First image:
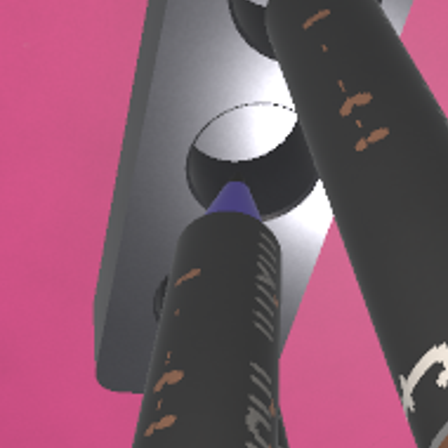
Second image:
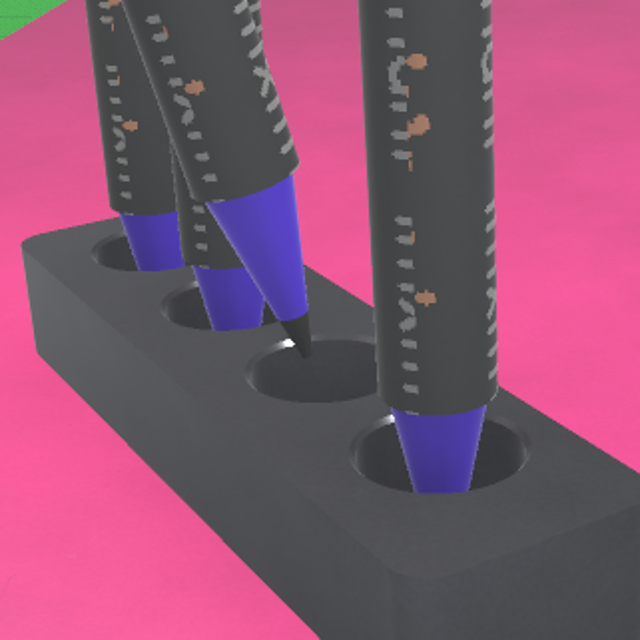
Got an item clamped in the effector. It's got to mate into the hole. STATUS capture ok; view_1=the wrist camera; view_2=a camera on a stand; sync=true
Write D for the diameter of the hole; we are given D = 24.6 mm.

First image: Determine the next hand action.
Tilt the item's back end 8.5° to the right and 10.7° further from the camera, pivoting on its leading end. Shift the item 4 mm to the right. Then guide it straight in.
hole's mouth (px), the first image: (255, 166)
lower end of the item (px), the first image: (238, 175)
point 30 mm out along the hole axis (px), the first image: (282, 265)
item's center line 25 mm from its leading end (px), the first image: (230, 241)
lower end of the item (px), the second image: (307, 355)
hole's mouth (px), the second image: (326, 366)
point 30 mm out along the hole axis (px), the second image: (314, 188)
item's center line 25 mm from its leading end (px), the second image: (257, 213)
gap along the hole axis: 3 mm
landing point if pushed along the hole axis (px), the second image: (308, 373)
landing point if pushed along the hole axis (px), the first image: (235, 166)
